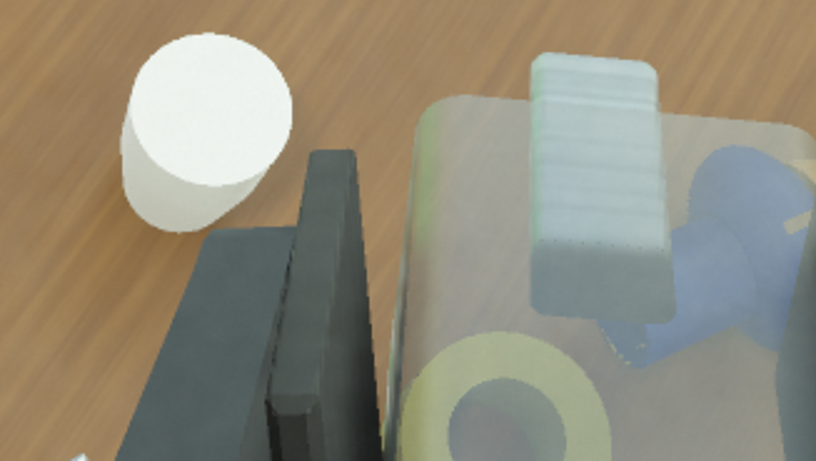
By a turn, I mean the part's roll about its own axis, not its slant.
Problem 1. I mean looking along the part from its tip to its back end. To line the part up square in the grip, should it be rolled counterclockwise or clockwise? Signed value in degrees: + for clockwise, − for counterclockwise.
9.4

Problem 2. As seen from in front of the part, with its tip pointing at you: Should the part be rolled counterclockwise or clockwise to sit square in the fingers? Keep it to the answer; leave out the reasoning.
Clockwise

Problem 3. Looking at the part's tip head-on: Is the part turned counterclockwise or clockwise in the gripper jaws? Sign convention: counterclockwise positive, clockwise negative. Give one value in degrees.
9.4
